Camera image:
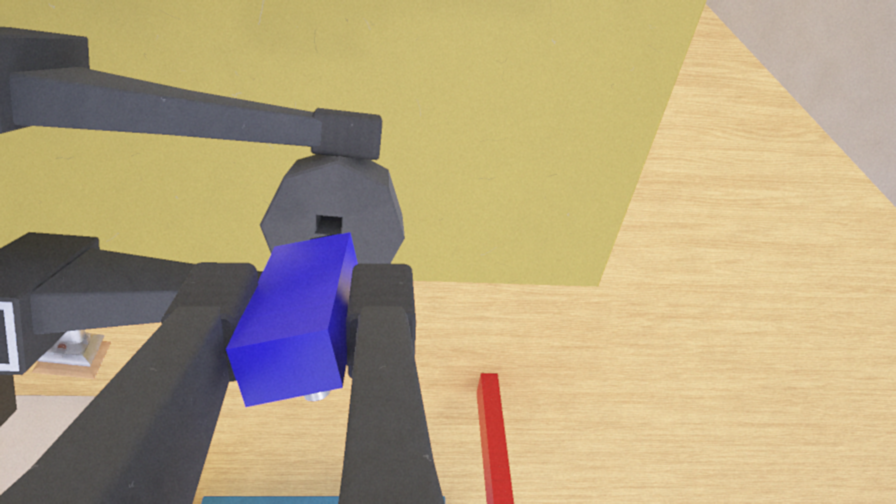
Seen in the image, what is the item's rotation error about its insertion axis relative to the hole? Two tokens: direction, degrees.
anticlockwise 17
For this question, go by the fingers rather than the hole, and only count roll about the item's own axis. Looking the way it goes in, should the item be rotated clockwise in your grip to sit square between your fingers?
Yes
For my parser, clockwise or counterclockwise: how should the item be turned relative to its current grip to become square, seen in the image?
clockwise
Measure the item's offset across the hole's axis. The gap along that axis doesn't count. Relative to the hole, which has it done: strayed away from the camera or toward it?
away
